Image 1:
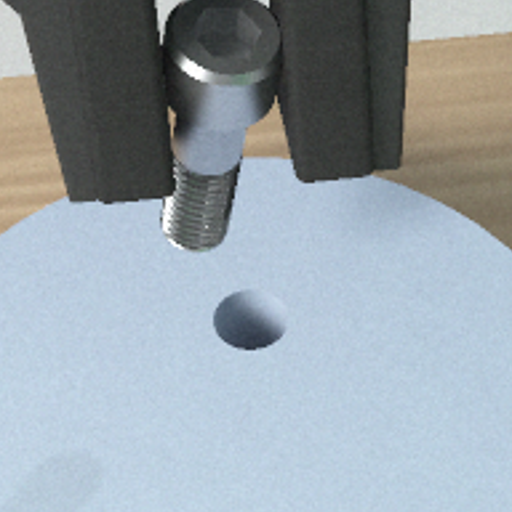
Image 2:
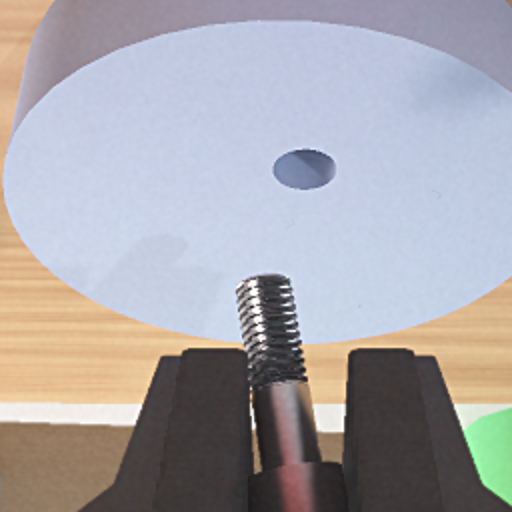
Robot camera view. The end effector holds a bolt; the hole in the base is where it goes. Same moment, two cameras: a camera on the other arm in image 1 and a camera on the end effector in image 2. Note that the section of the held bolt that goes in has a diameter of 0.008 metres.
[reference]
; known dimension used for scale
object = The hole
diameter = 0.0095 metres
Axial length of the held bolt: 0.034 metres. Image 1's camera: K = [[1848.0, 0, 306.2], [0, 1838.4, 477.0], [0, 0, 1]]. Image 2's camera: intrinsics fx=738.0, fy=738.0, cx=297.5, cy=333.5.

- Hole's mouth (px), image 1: (251, 319)
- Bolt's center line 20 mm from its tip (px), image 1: (212, 118)

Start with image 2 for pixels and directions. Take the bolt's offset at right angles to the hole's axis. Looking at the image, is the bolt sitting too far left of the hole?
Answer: Yes

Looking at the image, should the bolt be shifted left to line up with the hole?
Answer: No

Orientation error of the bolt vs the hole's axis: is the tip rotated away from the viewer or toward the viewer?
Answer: Toward

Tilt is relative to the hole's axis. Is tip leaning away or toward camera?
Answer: toward
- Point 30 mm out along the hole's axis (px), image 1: (239, 157)
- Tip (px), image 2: (263, 284)
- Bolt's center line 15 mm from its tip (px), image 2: (279, 389)
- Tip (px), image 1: (194, 226)
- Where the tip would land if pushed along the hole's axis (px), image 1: (204, 325)

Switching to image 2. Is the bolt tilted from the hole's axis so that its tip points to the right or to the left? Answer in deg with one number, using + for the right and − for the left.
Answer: -9.1

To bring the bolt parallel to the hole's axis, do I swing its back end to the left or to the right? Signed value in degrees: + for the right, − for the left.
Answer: -9.1
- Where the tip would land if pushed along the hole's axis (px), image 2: (265, 171)

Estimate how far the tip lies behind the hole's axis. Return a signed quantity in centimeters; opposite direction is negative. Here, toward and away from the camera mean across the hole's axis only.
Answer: 0.03
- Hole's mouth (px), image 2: (304, 170)
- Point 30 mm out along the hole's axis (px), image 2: (306, 356)

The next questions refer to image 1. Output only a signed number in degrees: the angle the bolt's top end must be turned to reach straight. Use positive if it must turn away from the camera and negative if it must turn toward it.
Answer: 5.6

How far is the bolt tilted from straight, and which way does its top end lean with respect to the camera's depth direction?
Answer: 5.6 degrees, top end toward the camera
